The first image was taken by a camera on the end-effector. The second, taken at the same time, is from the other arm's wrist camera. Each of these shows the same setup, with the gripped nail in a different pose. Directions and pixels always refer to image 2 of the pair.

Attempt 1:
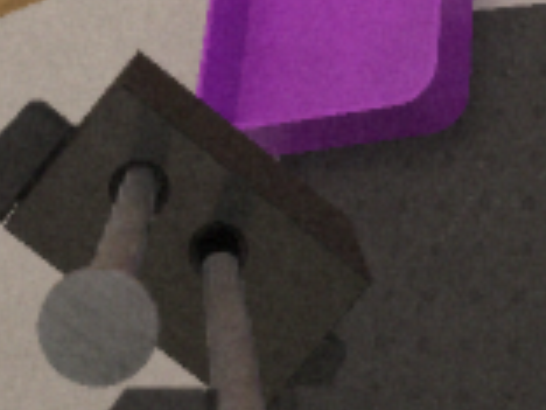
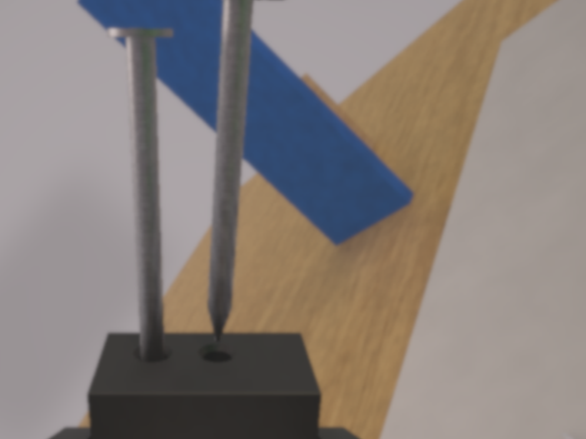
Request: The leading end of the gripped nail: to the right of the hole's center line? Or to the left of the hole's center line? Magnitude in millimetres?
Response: 0 mm
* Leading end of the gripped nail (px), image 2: (217, 341)
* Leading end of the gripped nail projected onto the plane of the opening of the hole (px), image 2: (217, 352)
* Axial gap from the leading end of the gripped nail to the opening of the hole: 2 mm

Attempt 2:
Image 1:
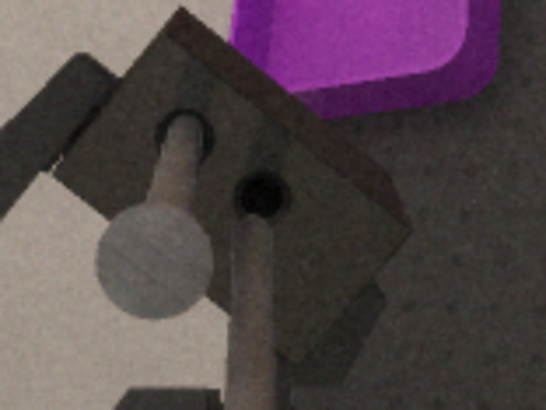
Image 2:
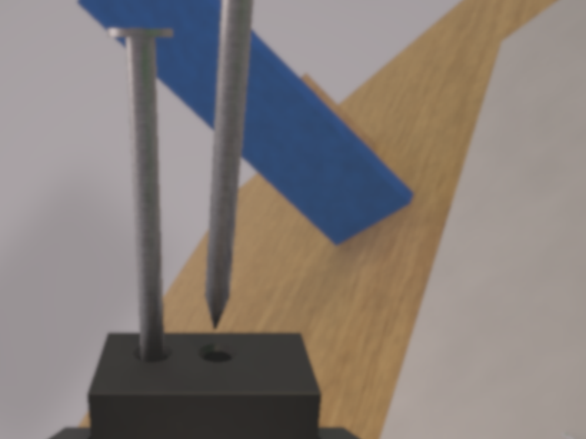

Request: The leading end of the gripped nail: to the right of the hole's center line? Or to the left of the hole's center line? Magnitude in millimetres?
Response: 0 mm
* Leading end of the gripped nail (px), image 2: (215, 328)
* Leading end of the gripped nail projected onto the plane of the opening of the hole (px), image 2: (214, 355)
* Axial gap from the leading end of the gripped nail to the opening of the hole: 5 mm

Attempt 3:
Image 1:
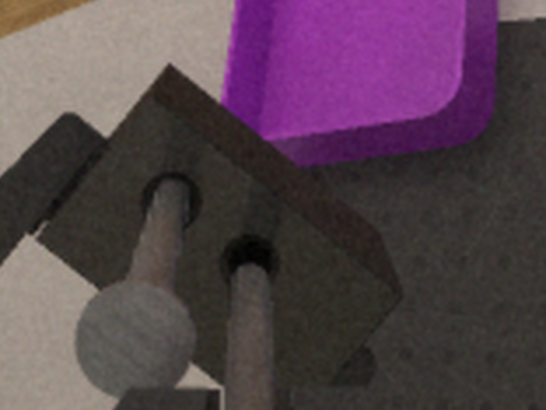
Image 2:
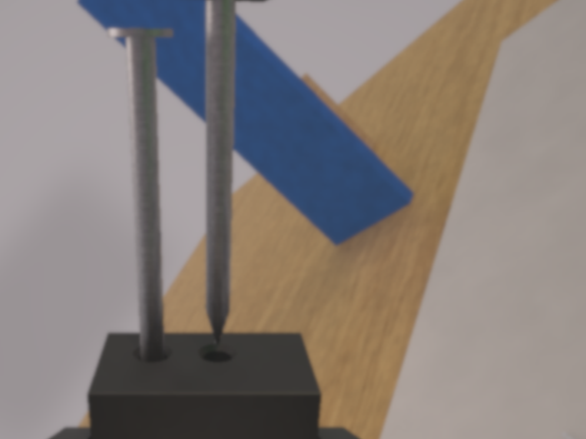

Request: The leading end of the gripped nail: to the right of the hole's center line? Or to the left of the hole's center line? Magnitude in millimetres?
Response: 0 mm
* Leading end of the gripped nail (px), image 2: (217, 342)
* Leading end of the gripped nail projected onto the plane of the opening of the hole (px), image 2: (217, 352)
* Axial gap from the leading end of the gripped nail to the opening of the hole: 2 mm

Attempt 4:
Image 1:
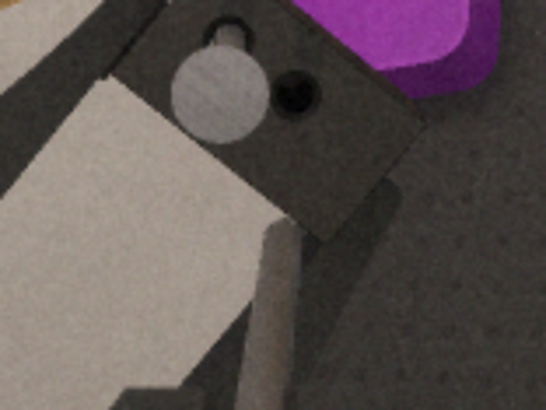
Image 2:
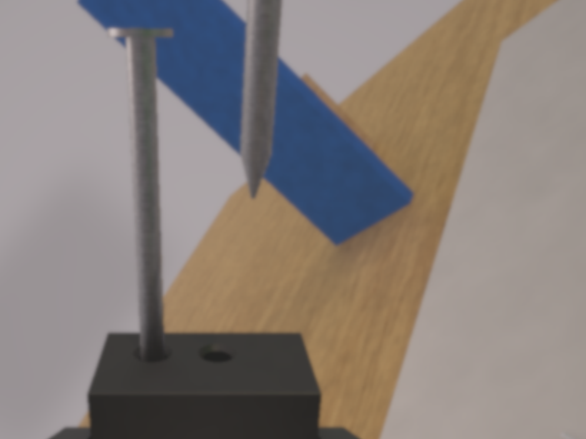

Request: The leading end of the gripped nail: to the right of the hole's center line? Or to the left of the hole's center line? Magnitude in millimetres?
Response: Right, 5 mm
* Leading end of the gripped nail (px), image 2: (253, 198)
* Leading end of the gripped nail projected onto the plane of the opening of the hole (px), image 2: (247, 378)
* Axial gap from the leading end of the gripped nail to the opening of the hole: 29 mm
